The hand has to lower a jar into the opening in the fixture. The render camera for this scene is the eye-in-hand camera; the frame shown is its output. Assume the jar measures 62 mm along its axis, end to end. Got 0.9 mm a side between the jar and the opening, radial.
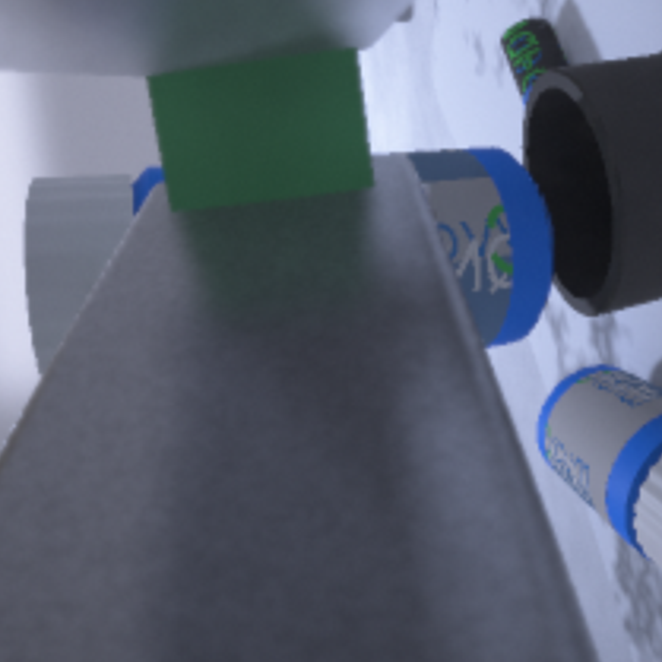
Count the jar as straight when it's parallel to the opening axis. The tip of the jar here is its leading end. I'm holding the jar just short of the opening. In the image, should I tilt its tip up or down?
Up
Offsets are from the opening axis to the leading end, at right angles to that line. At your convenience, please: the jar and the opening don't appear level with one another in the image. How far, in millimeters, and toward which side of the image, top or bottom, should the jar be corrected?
Toward the top, 5 mm
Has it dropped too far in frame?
Yes
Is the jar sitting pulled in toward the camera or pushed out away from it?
Pushed out away from the camera, 5 mm.
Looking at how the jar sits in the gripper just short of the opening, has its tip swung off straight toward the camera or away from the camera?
Its tip has swung 13° away from the camera.
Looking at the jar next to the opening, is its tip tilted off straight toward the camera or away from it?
Its tip is tilted off away from the camera.
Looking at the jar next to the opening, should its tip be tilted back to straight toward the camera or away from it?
Its tip should be tilted back toward the camera.
